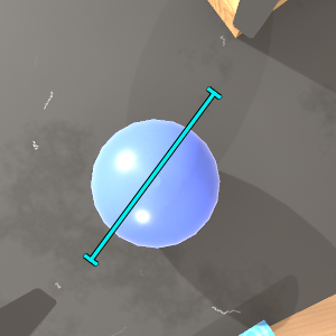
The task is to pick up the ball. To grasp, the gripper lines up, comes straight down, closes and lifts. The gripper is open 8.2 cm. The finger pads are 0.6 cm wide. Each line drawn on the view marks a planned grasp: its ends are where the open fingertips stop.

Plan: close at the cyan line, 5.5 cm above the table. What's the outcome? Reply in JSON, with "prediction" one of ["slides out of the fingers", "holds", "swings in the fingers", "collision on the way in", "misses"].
{"prediction": "slides out of the fingers"}
